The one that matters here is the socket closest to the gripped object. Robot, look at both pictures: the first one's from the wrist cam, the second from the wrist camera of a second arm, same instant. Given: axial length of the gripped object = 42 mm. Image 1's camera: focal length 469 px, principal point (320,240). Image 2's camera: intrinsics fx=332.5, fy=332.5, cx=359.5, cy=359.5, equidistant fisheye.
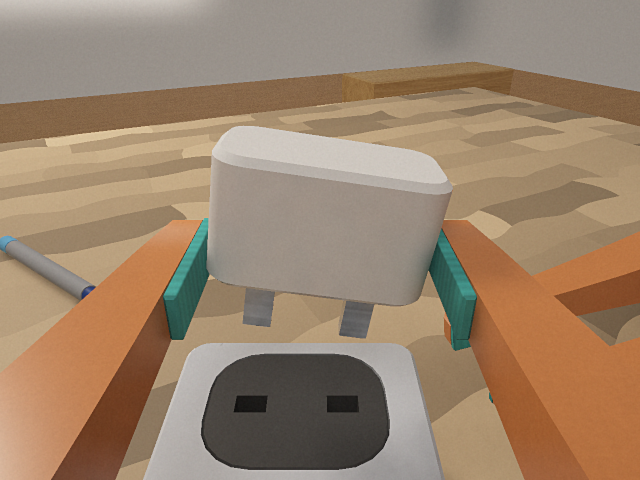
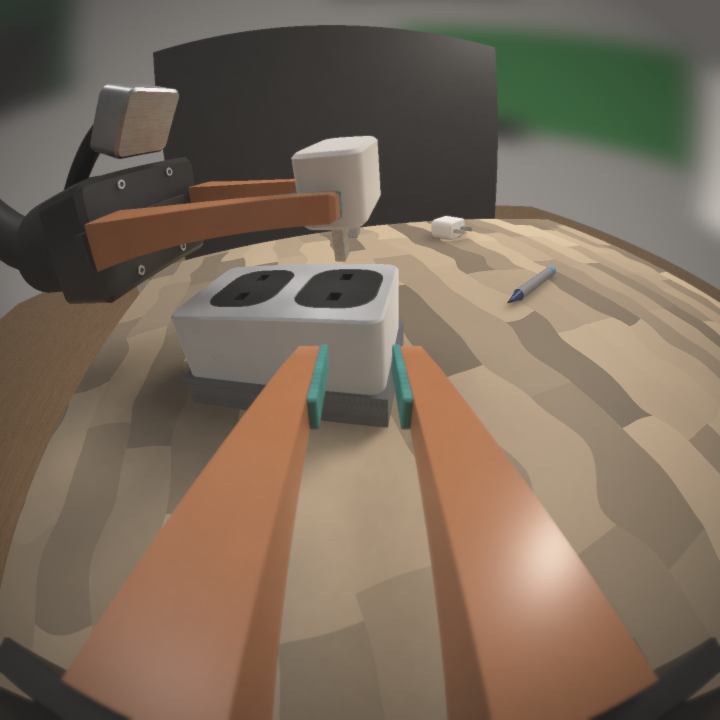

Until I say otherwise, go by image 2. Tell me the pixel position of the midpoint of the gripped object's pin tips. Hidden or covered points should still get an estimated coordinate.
(348,246)
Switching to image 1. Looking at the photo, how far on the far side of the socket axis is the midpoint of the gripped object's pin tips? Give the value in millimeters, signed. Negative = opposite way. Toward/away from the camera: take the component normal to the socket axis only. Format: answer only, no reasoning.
5.5
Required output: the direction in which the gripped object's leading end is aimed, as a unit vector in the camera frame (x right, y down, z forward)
[-0.15, 0.87, 0.46]
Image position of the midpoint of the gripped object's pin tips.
(304,327)
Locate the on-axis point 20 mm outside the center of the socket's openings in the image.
(294,339)
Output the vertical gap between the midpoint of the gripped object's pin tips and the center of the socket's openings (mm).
18.7 mm
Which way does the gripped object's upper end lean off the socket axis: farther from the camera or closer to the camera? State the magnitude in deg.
0°
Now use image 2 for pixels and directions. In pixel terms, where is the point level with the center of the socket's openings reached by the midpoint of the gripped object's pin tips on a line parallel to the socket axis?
(352,288)
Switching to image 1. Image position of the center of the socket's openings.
(296,403)
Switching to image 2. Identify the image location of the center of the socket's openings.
(340,286)
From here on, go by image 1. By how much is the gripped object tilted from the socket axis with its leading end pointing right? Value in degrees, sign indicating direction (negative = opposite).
-9
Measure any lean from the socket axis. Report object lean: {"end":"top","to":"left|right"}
{"end":"top","to":"right"}
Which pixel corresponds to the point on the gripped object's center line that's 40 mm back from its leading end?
(333,163)
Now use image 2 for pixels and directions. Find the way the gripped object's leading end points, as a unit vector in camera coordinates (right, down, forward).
[0.07, 0.72, 0.69]
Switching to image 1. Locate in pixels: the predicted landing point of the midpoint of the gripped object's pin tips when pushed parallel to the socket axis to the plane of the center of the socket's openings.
(305,386)
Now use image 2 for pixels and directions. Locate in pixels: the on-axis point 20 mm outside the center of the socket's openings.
(336,241)
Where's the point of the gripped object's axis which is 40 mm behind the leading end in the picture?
(339,148)
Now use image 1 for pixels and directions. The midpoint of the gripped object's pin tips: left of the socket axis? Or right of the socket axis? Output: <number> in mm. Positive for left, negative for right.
-2.3
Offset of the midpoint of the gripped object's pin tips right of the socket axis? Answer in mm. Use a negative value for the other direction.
2.3
